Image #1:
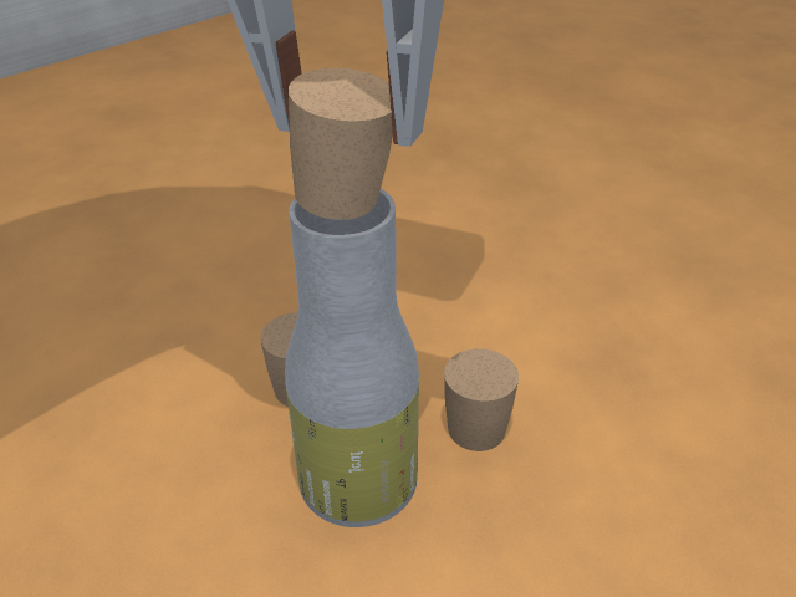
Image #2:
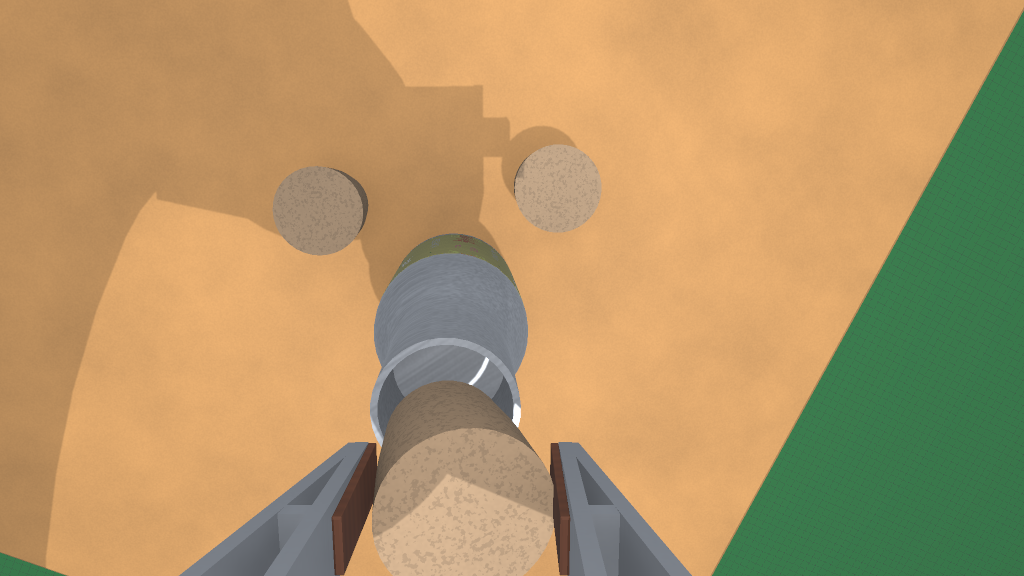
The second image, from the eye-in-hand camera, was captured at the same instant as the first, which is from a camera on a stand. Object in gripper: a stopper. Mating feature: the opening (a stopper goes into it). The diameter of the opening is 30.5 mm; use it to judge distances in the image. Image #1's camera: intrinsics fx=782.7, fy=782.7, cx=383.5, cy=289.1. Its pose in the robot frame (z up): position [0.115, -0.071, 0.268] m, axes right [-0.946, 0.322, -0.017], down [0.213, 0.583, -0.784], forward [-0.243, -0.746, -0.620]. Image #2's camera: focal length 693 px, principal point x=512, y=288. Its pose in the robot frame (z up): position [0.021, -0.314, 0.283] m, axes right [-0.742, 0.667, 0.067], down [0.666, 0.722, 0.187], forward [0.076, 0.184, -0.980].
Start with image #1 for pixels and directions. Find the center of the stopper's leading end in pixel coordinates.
x=336, y=195

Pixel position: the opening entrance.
x=342, y=207

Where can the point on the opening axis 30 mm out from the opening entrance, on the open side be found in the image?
x=337, y=121

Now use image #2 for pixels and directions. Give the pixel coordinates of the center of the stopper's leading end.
x=445, y=437

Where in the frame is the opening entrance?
x=445, y=410

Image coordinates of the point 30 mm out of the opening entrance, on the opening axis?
x=441, y=469

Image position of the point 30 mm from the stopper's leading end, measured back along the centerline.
x=463, y=503

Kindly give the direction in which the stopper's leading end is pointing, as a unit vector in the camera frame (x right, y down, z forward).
[-0.20, -0.18, 0.96]

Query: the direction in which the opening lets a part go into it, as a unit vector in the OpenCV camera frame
[-0.07, -0.19, 0.98]

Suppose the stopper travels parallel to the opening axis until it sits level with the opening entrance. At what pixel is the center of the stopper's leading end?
x=446, y=425

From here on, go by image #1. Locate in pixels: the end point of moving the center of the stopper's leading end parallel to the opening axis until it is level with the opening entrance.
x=337, y=213

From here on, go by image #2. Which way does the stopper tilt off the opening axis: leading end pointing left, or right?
left

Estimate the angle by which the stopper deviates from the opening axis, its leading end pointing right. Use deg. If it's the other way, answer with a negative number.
-7

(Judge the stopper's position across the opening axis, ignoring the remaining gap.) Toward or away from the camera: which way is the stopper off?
Away from the camera

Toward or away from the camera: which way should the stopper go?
Toward the camera

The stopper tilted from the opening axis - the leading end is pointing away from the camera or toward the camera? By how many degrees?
away, 1°
